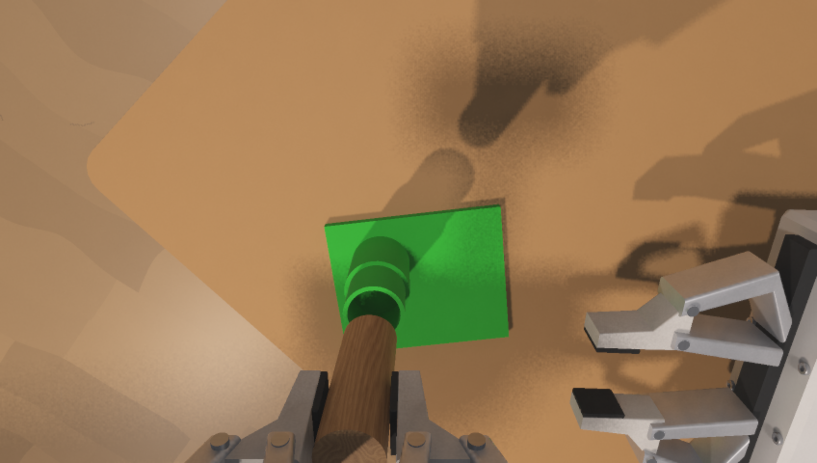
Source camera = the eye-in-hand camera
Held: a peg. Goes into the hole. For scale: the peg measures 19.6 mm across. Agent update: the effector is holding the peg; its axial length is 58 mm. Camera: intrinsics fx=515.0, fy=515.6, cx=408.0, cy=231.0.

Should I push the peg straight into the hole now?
Not yet. Shift the peg 4 mm further from the camera. Then guide it straight in.
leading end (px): [370, 338]
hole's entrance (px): [373, 314]
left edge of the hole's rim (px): [347, 311]
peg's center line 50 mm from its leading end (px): [353, 436]
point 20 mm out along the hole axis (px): [370, 339]
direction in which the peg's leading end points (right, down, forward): [0.02, -0.35, 0.94]
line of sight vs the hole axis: 28°
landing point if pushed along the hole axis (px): [374, 306]
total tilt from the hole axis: 2°
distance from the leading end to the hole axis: 4 mm
